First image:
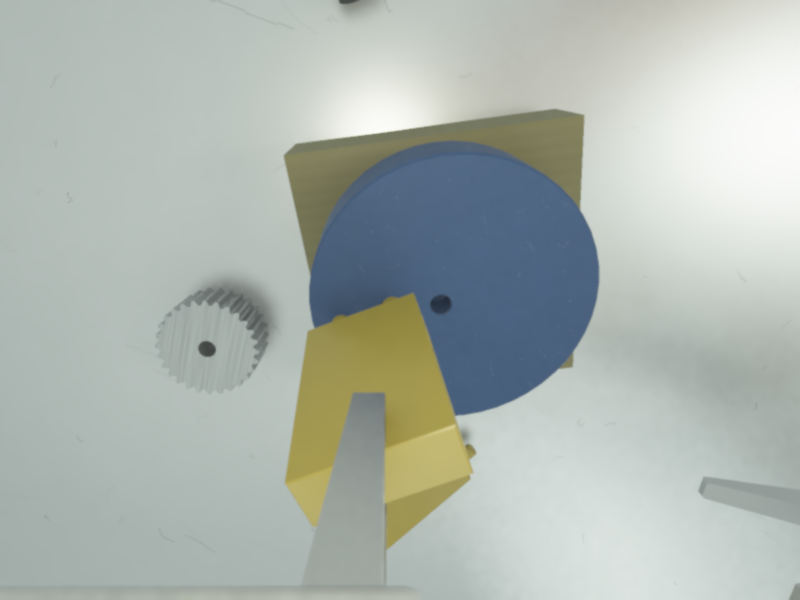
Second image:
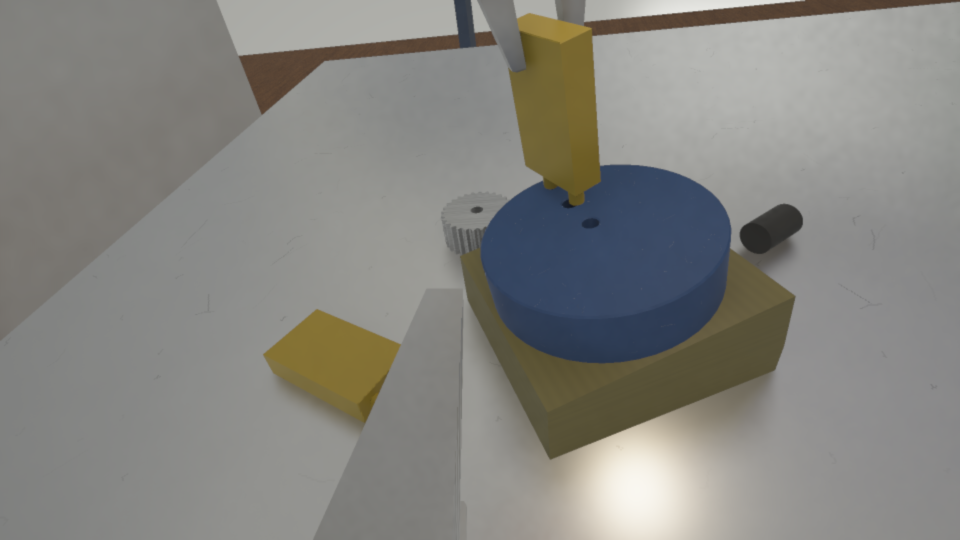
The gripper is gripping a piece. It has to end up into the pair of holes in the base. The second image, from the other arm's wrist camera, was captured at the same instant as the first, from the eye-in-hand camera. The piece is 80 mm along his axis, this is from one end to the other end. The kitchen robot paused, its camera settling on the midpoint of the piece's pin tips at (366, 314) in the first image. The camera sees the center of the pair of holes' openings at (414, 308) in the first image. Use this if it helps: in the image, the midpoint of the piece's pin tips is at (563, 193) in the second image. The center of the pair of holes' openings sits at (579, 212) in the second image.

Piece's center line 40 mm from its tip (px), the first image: (372, 375)
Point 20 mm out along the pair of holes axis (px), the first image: (418, 335)
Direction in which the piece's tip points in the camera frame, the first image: [-0.10, -0.42, 0.90]
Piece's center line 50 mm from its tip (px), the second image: (552, 99)
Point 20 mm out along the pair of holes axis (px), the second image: (574, 175)
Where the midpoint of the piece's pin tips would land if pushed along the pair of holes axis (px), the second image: (564, 195)
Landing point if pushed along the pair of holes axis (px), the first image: (366, 313)

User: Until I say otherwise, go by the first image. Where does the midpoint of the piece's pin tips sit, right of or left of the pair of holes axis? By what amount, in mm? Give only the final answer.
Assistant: Left, 17.7 mm

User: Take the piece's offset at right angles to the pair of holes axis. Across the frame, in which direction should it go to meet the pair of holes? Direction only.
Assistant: right

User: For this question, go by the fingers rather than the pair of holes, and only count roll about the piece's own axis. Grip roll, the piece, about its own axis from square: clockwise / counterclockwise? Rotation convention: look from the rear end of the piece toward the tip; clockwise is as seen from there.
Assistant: Counterclockwise

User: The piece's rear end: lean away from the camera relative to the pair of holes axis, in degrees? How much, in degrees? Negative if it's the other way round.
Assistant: -1

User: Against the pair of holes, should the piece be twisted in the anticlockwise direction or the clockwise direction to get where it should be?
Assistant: clockwise

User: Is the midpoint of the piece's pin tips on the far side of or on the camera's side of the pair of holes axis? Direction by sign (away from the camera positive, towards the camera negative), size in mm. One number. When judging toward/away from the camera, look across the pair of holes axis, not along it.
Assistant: 0.5
